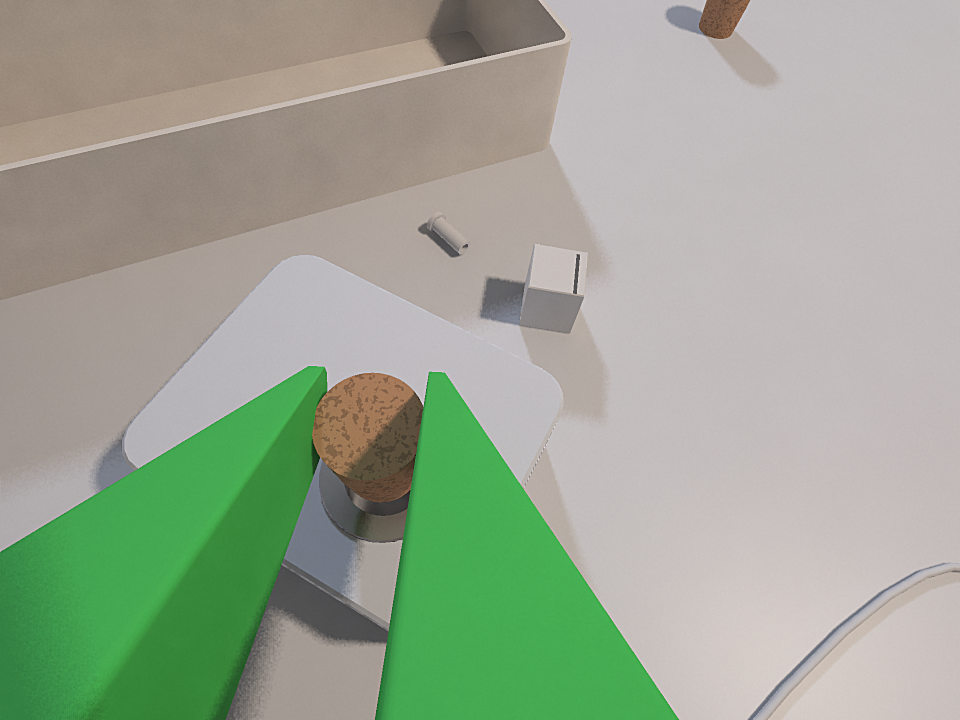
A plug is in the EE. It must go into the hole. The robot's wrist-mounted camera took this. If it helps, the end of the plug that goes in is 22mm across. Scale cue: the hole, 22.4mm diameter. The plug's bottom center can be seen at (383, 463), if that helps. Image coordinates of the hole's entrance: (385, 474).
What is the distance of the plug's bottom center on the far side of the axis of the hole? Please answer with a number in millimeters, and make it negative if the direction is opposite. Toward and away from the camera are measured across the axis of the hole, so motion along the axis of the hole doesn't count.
0
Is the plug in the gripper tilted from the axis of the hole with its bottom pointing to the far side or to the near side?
Far side
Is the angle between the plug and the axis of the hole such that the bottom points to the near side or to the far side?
Far side
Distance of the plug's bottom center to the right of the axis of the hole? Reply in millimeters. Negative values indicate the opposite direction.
0
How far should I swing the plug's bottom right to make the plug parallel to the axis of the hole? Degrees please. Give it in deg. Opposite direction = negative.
-1
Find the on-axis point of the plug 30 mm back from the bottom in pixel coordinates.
(369, 425)
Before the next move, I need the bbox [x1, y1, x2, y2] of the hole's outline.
[343, 435, 427, 515]
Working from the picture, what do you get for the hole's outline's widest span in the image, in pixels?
85 px
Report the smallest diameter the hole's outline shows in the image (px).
79 px
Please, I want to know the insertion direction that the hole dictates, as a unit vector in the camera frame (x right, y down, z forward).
[-0.07, 0.47, 0.88]
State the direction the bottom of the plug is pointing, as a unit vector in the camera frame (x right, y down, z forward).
[-0.06, 0.43, 0.90]
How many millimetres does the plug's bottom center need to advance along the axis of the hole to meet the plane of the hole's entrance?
9 mm
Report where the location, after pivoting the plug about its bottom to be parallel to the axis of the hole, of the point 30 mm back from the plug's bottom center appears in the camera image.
(371, 418)
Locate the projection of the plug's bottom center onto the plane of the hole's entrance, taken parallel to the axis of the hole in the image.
(385, 474)
